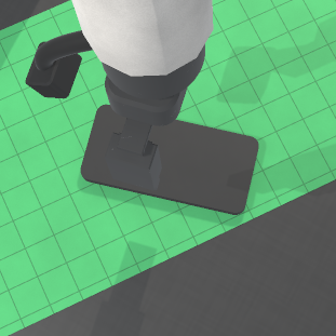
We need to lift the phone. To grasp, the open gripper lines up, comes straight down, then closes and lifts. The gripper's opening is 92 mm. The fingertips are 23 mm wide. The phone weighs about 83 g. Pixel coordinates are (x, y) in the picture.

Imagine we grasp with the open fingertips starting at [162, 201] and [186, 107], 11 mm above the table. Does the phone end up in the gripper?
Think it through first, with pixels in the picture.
Way in: clear.
Between the pads: nothing. They close 2 mm short of it.
Answer: No.
